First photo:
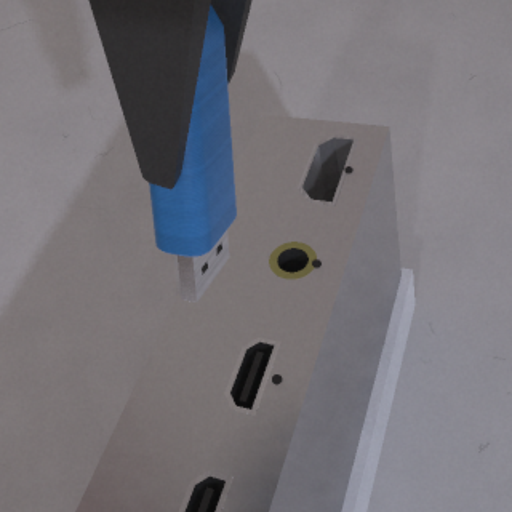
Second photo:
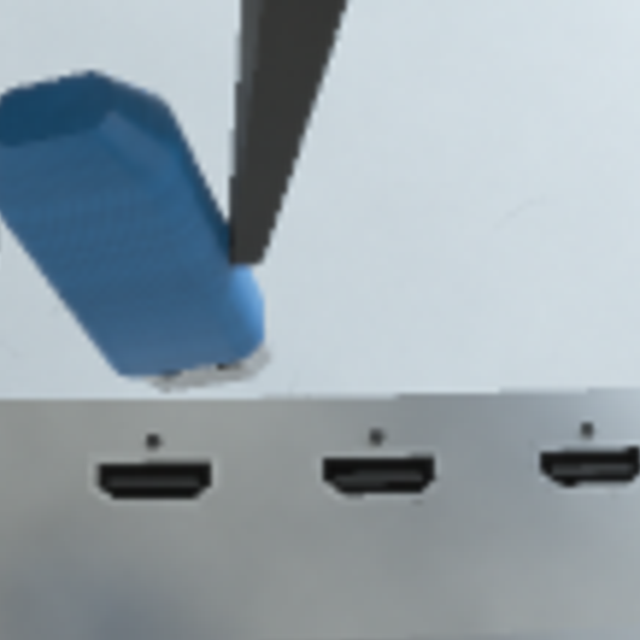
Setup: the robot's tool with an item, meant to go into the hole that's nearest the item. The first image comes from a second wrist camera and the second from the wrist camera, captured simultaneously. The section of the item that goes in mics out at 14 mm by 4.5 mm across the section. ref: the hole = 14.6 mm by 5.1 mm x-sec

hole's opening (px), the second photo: (154, 480)
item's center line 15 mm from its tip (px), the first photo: (194, 198)
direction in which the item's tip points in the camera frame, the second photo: [0.34, 0.50, 0.79]
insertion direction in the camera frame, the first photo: [0.22, 0.76, 0.61]
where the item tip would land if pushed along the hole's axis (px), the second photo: (189, 491)
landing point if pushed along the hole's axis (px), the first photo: (236, 391)
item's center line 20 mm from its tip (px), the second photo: (154, 277)
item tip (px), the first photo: (201, 278)
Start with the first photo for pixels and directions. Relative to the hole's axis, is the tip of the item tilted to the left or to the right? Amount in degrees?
10° left
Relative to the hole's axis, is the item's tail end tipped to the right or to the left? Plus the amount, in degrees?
10° right
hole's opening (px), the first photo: (250, 373)
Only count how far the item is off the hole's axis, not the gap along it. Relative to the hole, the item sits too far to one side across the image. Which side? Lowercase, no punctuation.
left
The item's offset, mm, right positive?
-3.6 mm
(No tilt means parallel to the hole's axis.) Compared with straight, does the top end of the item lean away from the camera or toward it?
away
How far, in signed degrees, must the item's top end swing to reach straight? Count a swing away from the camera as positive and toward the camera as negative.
-16°
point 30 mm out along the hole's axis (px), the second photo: (165, 374)
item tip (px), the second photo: (208, 367)
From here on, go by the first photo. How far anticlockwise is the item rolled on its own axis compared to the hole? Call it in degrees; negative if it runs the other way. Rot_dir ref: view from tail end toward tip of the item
0
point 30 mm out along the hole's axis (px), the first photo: (223, 275)
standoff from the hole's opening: 34.3 mm
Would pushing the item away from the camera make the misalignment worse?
No
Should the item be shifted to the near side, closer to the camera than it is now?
No
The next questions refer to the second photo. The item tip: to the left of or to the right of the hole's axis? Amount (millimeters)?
4.5 mm right
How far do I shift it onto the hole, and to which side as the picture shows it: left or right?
4.5 mm to the left
